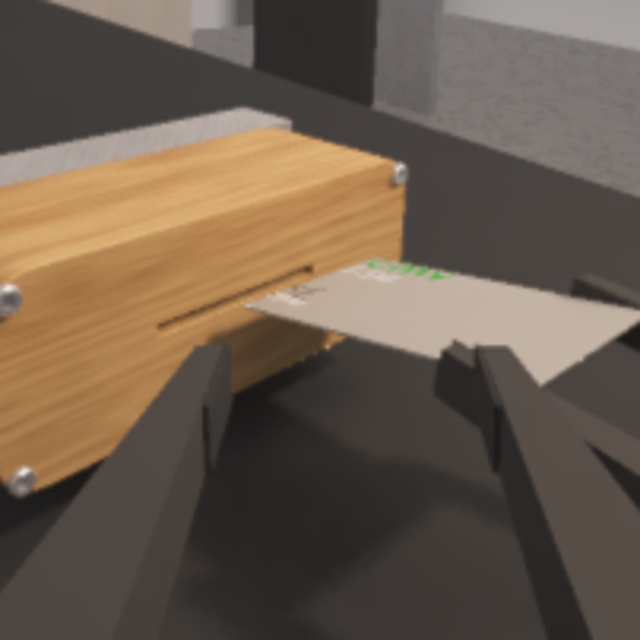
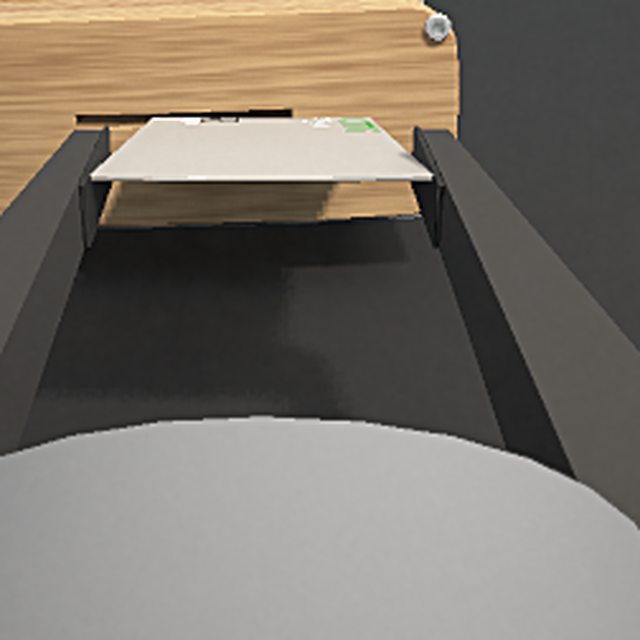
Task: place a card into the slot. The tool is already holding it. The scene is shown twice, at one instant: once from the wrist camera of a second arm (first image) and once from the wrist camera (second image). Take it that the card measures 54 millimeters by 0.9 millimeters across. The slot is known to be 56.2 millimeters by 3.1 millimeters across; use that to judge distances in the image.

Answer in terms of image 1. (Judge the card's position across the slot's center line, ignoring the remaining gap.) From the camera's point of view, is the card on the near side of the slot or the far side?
The far side.
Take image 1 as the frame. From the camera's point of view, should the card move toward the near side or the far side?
Toward the near side.
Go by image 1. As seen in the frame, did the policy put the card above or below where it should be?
Above
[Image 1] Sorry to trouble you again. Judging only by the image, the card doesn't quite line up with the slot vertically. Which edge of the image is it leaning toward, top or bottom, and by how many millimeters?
Top, 11.9 mm
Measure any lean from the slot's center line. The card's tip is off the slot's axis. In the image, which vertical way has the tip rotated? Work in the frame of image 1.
Down
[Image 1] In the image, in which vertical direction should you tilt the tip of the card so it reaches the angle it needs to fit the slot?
Up
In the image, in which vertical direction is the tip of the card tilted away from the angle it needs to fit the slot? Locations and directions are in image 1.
Down
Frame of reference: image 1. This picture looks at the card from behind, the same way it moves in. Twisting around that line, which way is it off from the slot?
Clockwise.
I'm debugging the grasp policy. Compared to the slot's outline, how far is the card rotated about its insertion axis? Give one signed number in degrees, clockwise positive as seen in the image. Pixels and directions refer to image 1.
2°
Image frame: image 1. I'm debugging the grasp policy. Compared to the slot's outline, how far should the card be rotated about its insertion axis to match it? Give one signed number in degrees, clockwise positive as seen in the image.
-2°
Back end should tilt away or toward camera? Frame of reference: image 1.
away
